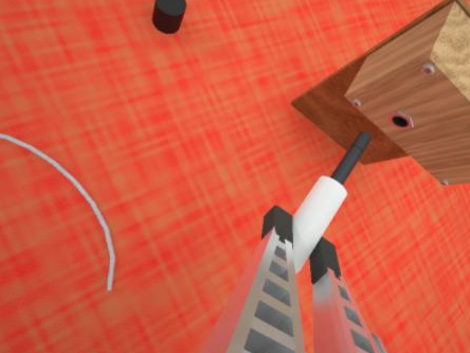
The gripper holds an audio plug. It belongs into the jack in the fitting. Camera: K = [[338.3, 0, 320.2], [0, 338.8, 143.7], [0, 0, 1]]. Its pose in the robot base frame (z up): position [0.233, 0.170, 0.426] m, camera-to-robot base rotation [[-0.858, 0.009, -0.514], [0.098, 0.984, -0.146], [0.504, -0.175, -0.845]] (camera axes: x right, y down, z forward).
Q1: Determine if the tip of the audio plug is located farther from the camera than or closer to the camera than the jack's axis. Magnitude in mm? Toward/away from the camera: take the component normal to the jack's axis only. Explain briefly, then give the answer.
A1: Tip at [366, 134], jack at [400, 121]
Gap along the axis ≈ 18.7 mm
Pushed straight in, it lands at [381, 104]
Its miss has a component of 7.9 px closer to the camera
Scale that way ≈ 1.22 px/mm
Offset = 7.9 / 1.22 = 6.5 mm
=> Closer, 6.5 mm

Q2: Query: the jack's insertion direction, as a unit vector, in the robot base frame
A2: [-0.61, -0.79, 0.00]

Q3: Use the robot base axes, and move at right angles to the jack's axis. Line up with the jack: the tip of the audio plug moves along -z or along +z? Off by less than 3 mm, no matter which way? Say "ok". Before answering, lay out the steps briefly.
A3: Move right ≈ 11.4 mm, along [-0.68, 0.53, 0.50]
Move farther from the camera ≈ 6.5 mm, along [-0.39, 0.30, -0.87]
z: 11.4 × 0.5 + 6.5 × -0.87 = 0.0 mm
=> ok

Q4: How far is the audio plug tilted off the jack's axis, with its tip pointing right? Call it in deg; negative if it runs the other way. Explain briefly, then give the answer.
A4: Tip at [366, 134]
50 mm back along its center line: [306, 227]
If it were straight, that would be at [315, 234]
The difference has a component of 11.1 px left
At about 2.59 px/mm, that's 11.1 / 2.59 = 4.3 mm
Its back end leans asin(4.3 / 50) = 5° that way, so its tip points right
=> 5

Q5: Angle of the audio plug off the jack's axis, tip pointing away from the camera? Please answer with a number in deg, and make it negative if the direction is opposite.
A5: 3

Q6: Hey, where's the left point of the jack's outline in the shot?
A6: [393, 118]

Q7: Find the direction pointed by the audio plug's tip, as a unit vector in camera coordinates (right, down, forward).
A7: [0.52, -0.72, 0.46]

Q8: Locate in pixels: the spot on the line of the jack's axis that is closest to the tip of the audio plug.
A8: [386, 152]
